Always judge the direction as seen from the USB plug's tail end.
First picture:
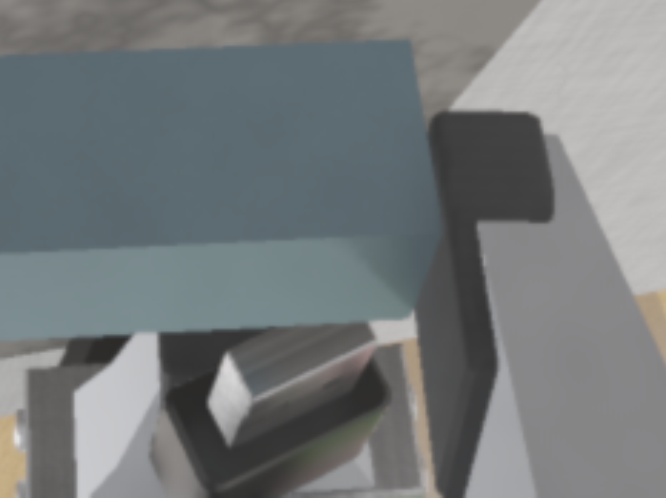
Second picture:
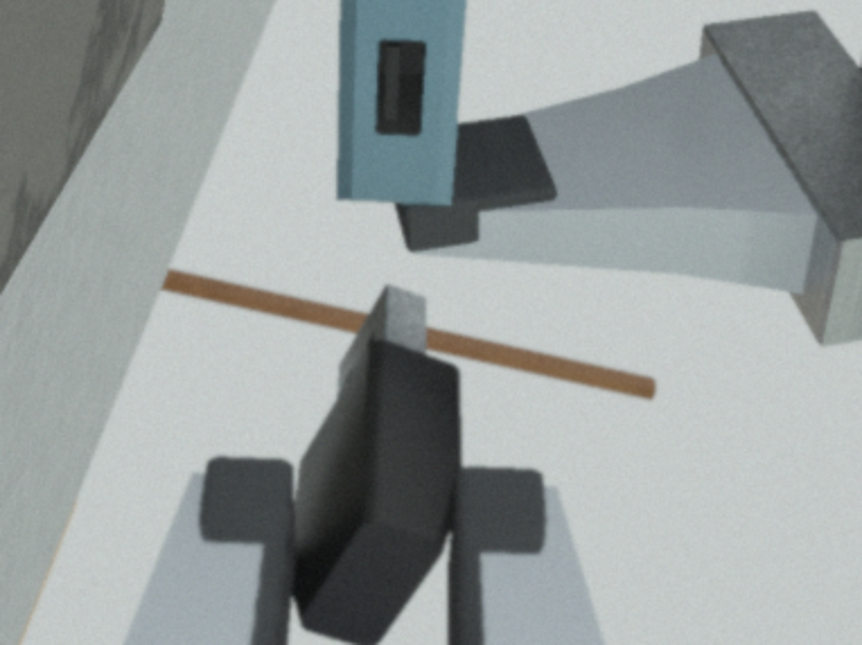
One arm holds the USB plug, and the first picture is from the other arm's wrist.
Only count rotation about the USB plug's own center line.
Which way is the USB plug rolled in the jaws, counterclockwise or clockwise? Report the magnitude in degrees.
Clockwise, 22°
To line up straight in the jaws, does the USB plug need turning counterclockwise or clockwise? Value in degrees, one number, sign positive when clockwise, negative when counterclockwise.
-22
